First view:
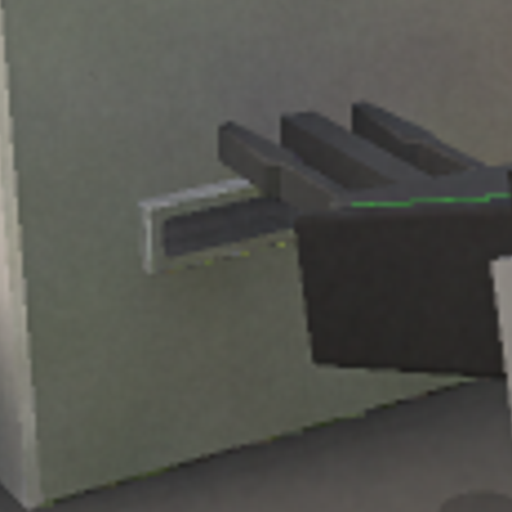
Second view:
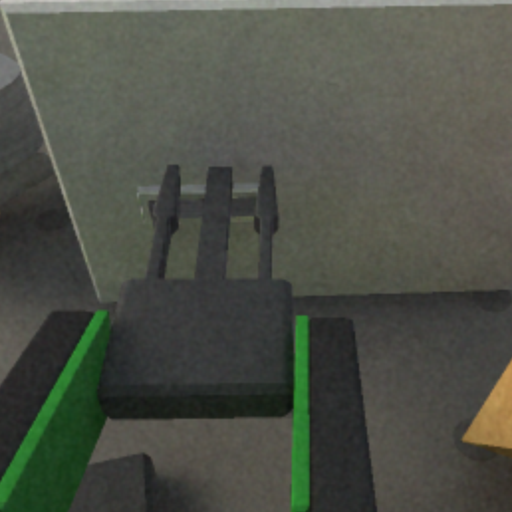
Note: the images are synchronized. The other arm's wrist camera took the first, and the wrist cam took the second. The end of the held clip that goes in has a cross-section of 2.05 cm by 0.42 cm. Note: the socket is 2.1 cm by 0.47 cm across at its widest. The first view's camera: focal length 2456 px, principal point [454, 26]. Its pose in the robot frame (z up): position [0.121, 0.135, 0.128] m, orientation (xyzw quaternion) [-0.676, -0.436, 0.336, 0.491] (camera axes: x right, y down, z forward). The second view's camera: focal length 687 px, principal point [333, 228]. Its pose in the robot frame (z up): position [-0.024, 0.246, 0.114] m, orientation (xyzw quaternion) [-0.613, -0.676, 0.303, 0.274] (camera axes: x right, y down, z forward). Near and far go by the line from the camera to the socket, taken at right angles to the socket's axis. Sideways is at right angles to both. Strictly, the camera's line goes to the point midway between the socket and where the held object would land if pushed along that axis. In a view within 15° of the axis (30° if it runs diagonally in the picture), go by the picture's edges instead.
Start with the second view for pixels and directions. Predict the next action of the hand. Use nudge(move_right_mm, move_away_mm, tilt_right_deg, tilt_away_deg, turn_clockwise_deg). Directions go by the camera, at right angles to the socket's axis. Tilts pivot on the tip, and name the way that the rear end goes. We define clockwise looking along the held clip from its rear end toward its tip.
nudge(-2.1, 10.9, -1, 0, -4)
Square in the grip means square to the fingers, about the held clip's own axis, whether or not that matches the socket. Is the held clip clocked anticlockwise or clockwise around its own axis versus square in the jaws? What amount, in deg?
0°
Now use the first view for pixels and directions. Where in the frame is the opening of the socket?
[249, 218]
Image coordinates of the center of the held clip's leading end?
[294, 130]
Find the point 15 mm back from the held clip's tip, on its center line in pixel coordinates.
[363, 170]
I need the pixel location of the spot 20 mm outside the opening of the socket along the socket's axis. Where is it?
[336, 277]
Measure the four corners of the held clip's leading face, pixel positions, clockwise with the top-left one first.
[218, 123], [367, 100], [367, 137], [218, 161]
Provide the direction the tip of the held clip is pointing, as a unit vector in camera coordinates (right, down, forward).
[-0.53, -0.24, 0.81]
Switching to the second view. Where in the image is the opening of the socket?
[204, 208]
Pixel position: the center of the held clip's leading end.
[220, 174]
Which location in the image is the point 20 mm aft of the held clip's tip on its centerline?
[212, 253]
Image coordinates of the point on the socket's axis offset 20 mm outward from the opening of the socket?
[192, 284]
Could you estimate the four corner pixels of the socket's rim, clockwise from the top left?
[146, 200], [258, 197], [260, 216], [151, 219]
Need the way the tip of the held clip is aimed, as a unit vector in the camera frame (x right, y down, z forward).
[-0.06, -0.67, 0.74]
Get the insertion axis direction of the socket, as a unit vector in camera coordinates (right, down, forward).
[-0.04, -0.67, 0.74]
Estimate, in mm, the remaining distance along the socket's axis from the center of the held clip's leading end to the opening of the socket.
2.9 mm
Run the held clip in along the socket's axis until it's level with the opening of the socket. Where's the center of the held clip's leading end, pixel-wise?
[222, 164]
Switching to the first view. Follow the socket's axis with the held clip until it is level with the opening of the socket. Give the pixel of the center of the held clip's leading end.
[281, 123]
